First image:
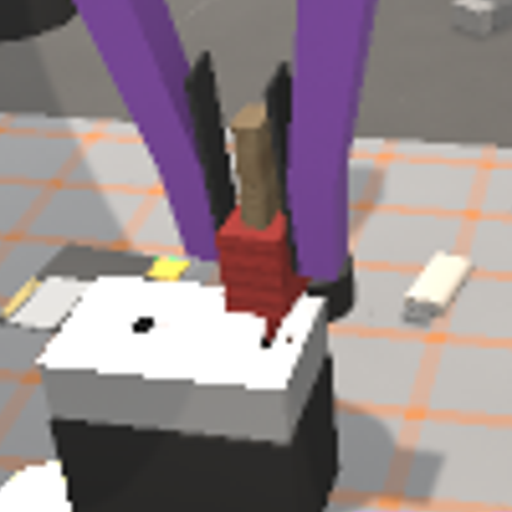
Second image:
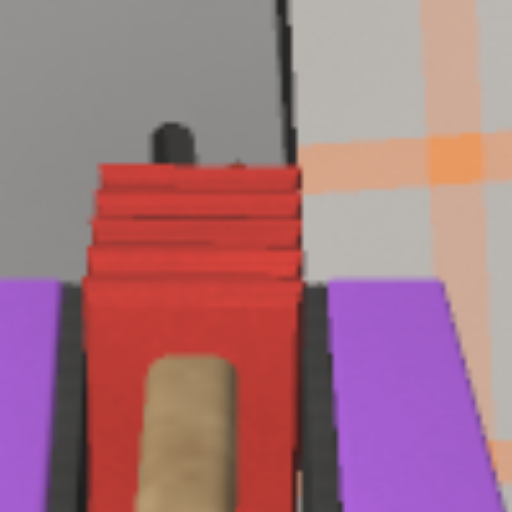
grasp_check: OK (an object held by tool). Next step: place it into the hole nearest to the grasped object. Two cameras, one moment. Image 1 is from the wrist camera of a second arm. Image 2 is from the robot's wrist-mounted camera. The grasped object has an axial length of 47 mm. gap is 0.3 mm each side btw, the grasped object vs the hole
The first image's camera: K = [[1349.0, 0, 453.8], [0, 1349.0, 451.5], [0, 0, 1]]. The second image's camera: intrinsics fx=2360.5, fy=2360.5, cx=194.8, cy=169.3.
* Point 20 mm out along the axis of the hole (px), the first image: (259, 253)
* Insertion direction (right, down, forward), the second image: [0.03, -0.44, 0.90]
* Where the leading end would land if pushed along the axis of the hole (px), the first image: (275, 343)
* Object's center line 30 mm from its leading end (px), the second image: (190, 460)
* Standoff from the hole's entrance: 3 mm

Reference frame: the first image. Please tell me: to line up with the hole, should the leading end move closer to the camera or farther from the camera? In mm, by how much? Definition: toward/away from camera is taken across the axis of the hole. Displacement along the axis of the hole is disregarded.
Farther, 2 mm
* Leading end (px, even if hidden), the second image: (202, 221)
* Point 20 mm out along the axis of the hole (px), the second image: (164, 319)

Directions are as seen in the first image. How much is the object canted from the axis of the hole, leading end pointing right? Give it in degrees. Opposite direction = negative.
0
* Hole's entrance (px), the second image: (175, 178)
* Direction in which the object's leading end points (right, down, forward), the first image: [0.00, 0.77, 0.64]
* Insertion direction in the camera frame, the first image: [0.00, 0.77, 0.64]
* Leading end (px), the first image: (273, 330)
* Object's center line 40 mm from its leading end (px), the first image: (255, 150)
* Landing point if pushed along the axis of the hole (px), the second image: (204, 200)
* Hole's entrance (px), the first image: (268, 337)
